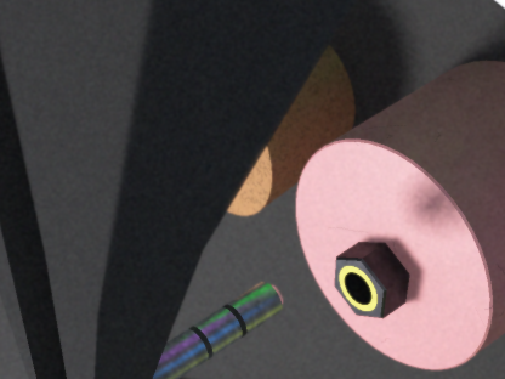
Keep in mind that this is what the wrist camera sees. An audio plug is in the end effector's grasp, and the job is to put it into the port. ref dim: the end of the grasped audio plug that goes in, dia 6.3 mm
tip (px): [274, 294]
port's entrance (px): [358, 288]
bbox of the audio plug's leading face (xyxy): [266, 283, 282, 305]
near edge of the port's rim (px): [367, 282]
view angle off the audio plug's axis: 63°
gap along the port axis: 0.0168 m
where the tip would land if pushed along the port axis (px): [343, 249]
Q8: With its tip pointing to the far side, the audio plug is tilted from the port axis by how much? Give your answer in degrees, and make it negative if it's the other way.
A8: -2
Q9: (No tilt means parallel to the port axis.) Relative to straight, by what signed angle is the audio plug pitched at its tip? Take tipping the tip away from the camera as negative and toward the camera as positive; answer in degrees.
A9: +2°
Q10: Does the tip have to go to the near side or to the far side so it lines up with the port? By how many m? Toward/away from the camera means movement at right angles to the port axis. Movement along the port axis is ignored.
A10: far side, 0.0030 m
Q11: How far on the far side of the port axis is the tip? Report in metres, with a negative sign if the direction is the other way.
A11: -0.0030
